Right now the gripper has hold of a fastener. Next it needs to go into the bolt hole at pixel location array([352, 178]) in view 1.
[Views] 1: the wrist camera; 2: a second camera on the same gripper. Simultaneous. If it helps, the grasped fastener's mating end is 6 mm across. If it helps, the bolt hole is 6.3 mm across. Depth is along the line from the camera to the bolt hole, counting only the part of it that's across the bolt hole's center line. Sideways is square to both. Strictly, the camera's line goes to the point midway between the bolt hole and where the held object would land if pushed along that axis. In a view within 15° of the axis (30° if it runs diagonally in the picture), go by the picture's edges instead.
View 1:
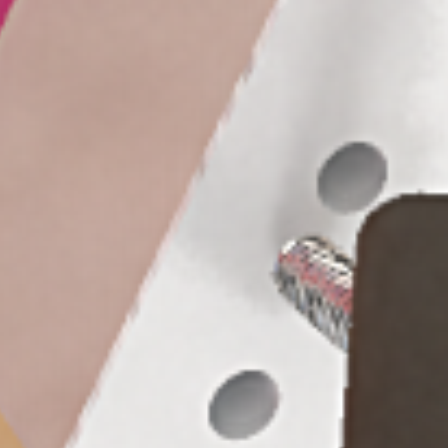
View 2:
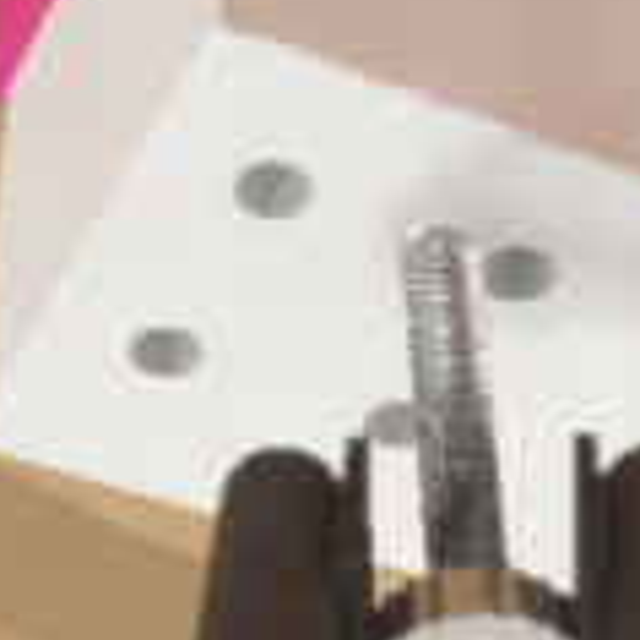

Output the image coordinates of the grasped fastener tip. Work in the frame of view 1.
(304, 267)
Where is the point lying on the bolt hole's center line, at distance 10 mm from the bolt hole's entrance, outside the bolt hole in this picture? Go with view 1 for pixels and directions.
(410, 231)
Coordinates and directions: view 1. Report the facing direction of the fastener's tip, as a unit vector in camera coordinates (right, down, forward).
[-0.45, -0.22, 0.87]
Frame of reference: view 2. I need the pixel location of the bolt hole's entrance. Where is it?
(518, 274)
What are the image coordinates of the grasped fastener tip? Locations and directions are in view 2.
(439, 247)
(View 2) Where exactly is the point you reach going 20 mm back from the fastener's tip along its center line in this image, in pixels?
(457, 459)
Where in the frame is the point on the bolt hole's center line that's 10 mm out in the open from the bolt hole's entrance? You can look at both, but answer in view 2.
(521, 376)
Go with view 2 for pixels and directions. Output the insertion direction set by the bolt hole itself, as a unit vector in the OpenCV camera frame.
[-0.01, -0.81, 0.58]
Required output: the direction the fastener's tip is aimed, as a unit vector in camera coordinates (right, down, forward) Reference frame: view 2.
[-0.07, -0.81, 0.58]
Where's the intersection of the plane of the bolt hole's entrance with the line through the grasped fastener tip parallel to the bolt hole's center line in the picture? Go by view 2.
(439, 231)
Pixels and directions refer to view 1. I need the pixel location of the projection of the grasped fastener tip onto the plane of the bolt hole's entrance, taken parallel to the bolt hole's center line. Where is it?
(296, 258)
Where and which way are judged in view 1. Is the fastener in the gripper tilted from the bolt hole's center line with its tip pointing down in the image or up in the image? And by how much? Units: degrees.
2 degrees down
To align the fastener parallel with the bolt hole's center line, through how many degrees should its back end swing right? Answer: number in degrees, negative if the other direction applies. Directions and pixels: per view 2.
-3
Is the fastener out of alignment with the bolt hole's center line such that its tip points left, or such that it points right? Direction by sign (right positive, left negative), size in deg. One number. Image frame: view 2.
-3
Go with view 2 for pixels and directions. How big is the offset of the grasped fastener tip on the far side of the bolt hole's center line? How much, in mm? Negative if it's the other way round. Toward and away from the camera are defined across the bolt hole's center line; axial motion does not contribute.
-5
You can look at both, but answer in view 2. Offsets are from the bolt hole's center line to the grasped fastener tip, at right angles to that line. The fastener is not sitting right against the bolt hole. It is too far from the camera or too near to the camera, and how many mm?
Too near to the camera, by 5 mm.
